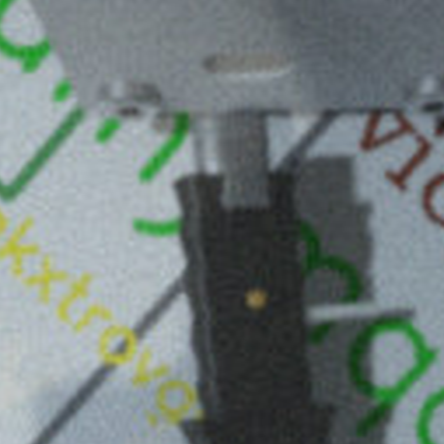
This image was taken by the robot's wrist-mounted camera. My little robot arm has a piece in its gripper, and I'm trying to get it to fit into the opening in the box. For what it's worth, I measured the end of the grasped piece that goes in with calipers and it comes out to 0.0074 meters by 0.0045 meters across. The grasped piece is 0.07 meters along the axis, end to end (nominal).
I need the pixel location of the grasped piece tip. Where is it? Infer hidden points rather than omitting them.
x=228, y=119

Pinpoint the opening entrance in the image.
x=246, y=66

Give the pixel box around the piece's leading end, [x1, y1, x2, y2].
[190, 112, 266, 126]

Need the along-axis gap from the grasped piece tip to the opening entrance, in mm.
5.0

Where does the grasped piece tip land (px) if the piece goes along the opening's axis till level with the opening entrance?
x=227, y=63

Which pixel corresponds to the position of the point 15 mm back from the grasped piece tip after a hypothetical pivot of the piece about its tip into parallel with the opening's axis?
x=231, y=285

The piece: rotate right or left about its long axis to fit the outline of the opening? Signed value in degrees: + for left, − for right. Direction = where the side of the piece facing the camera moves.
+26

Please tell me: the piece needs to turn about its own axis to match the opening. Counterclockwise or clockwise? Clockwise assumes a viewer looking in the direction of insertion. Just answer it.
Counterclockwise

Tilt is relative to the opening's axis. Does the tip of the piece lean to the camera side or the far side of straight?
It leans to the camera side, by 5°.

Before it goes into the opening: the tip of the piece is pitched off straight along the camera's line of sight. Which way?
Toward the lens

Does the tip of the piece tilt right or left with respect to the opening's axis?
Left

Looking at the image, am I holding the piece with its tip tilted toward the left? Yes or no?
Yes
